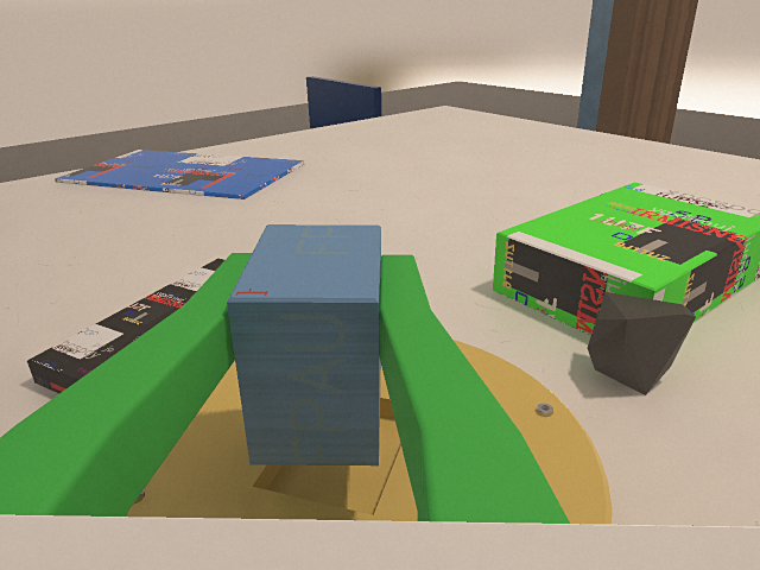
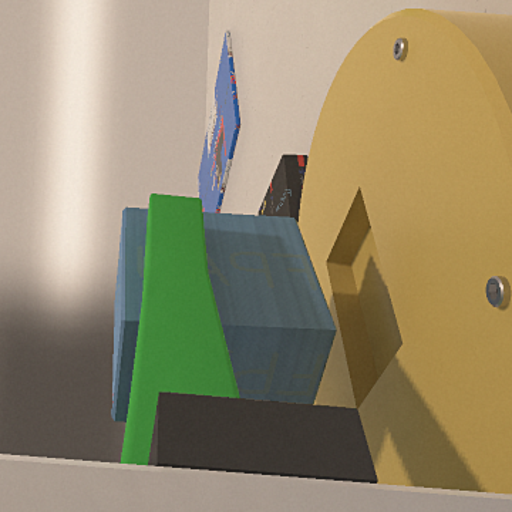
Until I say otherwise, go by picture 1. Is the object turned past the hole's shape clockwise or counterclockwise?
counterclockwise

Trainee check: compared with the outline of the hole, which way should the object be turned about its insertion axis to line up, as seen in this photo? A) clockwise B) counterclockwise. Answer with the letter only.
A

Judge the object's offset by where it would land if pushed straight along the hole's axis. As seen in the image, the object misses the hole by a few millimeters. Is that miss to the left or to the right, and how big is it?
To the left, 4 mm

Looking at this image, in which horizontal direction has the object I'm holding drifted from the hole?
To the left.

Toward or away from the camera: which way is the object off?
Toward the camera

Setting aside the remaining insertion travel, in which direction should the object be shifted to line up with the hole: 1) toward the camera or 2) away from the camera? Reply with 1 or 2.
2
